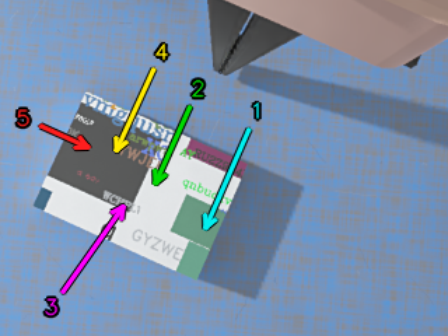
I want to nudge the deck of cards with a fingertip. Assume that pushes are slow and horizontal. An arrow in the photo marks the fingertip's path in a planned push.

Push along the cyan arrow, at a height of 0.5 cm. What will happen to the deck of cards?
It slides, and turns clockwise by about 35° (seen from above).

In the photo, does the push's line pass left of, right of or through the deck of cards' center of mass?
Right of it

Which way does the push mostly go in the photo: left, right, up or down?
down

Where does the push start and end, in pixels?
From (248, 129) to (205, 227)
